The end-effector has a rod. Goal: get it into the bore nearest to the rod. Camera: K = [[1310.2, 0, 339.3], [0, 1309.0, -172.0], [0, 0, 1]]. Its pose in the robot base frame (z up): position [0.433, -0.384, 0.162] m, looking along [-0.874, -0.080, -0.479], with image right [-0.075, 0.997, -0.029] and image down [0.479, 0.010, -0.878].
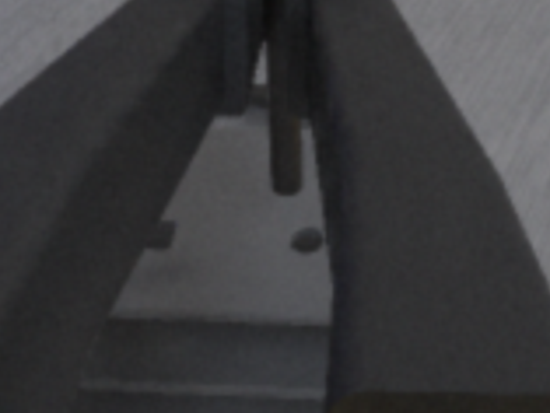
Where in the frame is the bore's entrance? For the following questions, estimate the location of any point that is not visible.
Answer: (306, 239)
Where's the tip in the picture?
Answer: (287, 185)
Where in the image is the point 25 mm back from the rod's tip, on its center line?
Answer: (281, 32)
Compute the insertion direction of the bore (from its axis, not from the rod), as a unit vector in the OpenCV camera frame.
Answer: [0.03, 0.88, 0.48]
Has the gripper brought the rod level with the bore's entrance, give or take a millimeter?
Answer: no
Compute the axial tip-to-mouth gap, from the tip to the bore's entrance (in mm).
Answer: 10 mm
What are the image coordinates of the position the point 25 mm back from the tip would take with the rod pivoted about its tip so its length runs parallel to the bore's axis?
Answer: (277, 33)
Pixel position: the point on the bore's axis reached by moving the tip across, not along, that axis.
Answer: (303, 184)
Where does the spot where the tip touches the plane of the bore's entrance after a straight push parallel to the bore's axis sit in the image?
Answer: (290, 240)
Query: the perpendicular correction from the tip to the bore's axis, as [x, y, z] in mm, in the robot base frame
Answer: [-0.2, 2.1, 0.0]
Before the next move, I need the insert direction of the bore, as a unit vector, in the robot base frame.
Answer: [0.00, 0.00, -1.00]
